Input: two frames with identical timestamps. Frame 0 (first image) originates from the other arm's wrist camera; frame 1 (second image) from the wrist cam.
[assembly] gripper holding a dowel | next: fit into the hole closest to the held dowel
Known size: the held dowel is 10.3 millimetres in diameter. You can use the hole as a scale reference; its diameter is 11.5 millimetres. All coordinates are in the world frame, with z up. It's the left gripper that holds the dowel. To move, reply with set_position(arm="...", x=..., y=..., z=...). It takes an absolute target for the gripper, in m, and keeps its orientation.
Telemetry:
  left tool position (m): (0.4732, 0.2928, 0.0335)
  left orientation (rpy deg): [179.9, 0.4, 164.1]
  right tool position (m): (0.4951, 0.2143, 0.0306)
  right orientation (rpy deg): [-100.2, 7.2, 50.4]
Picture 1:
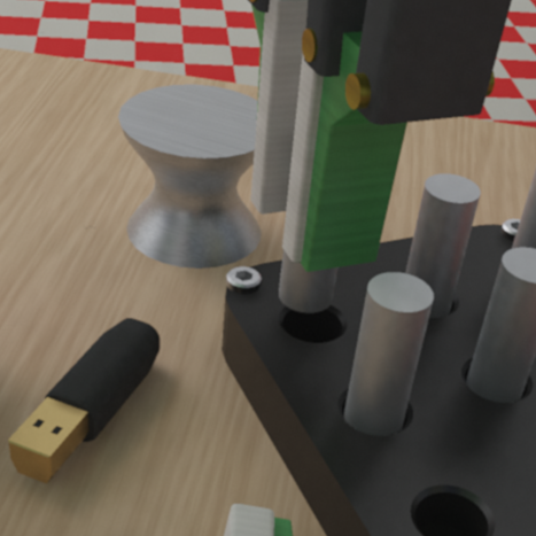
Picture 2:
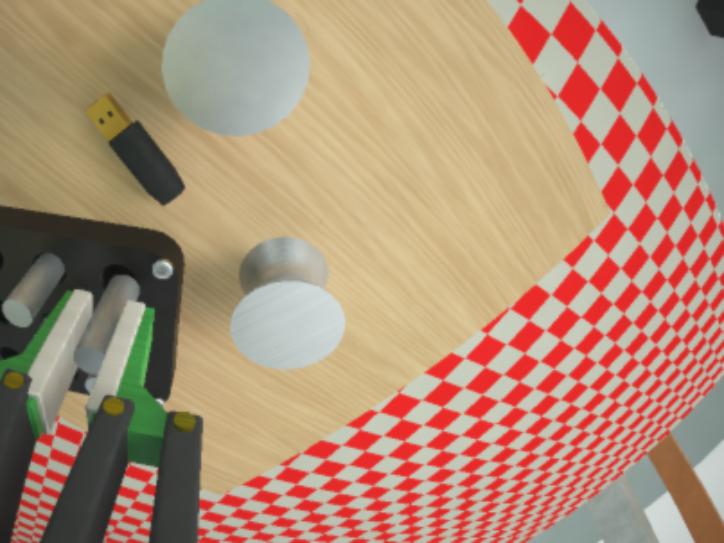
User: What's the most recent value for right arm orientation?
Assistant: [-100.2, 7.2, 50.4]

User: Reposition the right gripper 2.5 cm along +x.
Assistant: set_position(arm="right", x=0.5201, y=0.2143, z=0.0306)

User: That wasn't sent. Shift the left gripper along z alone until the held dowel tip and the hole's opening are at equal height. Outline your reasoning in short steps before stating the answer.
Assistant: Now at (0.4732, 0.2928, 0.0335)
Move by (0.0000, 0.0000, -0.0038)
x: 0.4732 + 0.0000 = 0.4732
y: 0.2928 + 0.0000 = 0.2928
z: 0.0335 - 0.0038 = 0.0297
Answer: set_position(arm="left", x=0.4732, y=0.2928, z=0.0297)
